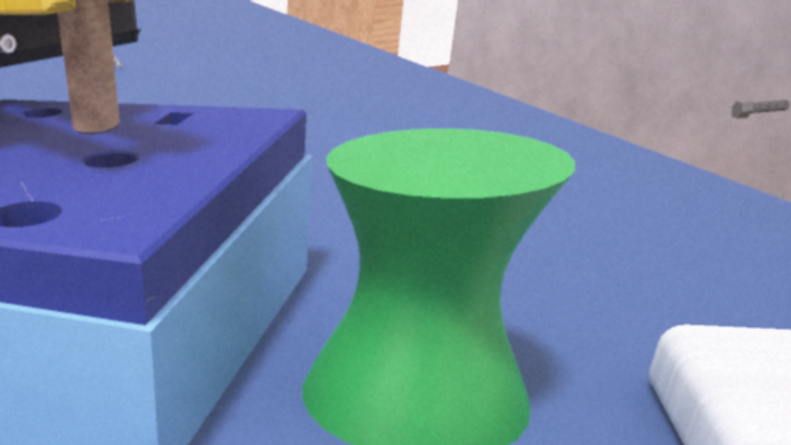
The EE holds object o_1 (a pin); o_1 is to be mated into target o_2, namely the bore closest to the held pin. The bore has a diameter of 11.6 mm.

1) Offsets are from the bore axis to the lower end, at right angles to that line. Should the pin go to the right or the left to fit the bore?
It should go to the right.
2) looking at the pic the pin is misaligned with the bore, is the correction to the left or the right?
to the right
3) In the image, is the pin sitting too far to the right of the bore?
No
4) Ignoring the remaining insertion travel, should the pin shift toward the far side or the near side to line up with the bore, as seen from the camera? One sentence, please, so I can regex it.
It should shift toward the far side.
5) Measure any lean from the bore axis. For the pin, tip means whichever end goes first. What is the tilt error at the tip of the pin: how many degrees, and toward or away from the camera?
5° away from the camera
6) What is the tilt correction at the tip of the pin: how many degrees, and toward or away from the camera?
5° toward the camera
